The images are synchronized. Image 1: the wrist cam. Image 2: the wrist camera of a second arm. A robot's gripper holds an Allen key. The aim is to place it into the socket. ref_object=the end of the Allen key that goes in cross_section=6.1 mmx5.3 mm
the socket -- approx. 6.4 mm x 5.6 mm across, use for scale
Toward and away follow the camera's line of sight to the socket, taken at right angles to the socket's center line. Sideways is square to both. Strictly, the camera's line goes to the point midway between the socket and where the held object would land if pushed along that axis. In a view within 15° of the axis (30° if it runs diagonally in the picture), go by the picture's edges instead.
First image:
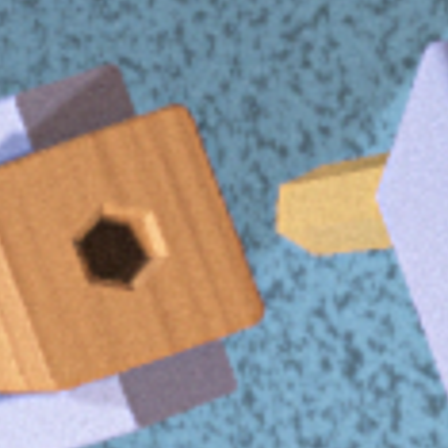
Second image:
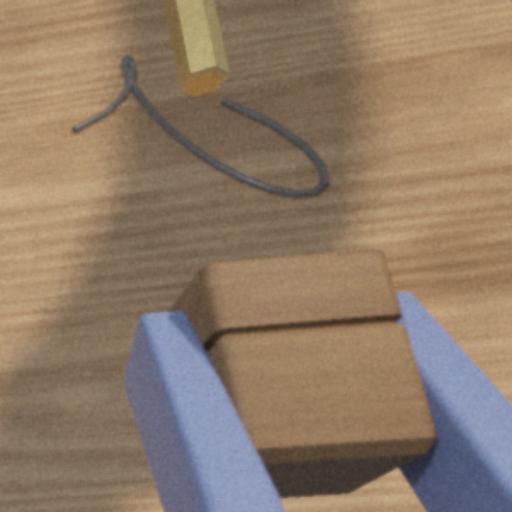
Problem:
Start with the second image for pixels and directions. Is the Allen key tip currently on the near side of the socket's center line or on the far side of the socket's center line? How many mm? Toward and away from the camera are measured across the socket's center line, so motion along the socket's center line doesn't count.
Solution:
3.8 mm to the far side

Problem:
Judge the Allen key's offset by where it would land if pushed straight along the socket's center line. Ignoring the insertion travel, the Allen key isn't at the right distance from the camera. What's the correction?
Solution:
Bring it closer to the camera.

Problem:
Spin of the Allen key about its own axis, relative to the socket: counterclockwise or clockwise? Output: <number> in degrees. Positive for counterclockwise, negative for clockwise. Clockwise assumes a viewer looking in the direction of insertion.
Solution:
-22

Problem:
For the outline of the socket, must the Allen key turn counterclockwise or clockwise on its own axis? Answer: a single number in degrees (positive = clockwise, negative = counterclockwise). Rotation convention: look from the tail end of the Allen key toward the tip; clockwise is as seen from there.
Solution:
-22

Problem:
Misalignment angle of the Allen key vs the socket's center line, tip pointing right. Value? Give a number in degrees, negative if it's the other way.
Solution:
-1
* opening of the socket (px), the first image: [119, 247]
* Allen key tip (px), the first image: [316, 211]
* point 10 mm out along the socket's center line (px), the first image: [155, 238]
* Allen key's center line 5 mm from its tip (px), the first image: [346, 206]
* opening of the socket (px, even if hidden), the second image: [259, 292]
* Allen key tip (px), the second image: [204, 83]
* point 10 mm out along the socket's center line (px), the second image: [241, 221]
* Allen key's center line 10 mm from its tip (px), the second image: [193, 25]
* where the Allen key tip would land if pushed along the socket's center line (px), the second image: [258, 305]
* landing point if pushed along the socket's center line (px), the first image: [167, 247]
